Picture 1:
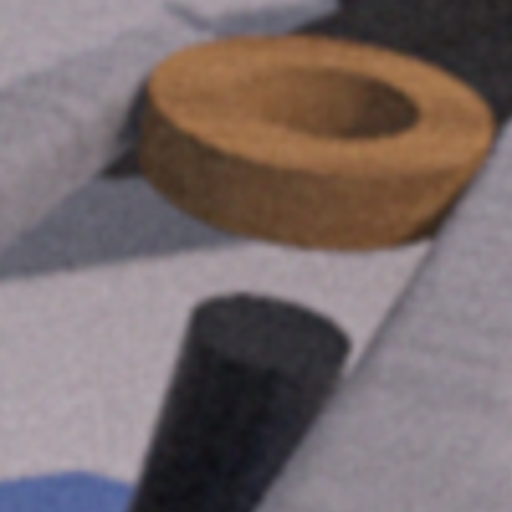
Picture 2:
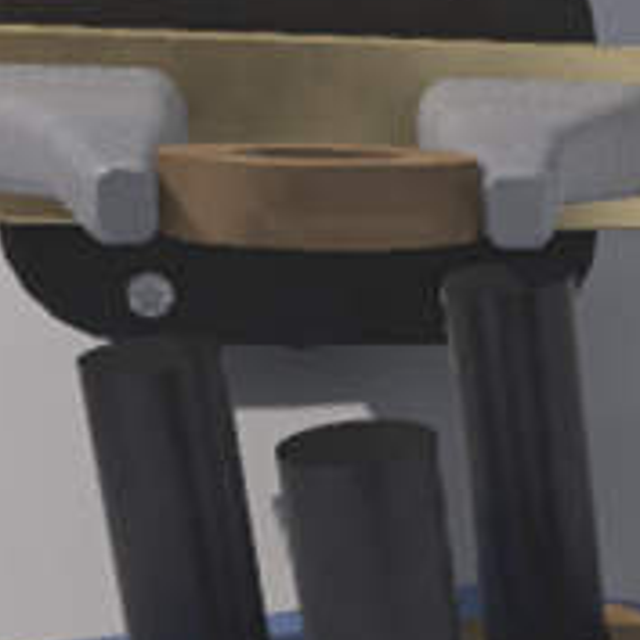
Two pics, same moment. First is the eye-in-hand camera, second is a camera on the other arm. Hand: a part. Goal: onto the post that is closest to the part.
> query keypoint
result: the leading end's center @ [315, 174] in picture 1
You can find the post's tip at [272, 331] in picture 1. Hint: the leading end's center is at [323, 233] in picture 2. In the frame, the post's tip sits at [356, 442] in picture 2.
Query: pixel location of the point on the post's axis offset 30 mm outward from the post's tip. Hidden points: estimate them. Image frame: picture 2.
[304, 64]
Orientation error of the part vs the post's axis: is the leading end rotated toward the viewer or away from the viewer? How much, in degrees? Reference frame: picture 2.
7° toward
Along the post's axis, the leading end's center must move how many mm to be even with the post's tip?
15.9 mm
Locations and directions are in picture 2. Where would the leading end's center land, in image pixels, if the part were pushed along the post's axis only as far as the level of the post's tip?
[349, 424]
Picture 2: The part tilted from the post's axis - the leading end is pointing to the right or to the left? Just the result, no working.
left
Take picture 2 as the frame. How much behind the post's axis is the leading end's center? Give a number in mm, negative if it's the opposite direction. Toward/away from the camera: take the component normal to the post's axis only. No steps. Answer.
5.2
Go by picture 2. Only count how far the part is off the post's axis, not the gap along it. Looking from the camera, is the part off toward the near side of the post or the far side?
Far side
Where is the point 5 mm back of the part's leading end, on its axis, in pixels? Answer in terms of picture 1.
[325, 115]
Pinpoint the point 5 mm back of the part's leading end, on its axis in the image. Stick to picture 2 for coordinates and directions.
[320, 170]
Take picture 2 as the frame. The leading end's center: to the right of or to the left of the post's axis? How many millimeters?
0.4 mm left
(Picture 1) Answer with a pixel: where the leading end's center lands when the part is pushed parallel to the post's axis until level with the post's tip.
[254, 357]
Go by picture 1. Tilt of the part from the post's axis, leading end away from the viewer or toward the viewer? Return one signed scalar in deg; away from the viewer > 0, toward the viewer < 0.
6
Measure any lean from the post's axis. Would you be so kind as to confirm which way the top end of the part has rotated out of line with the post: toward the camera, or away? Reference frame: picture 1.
Toward
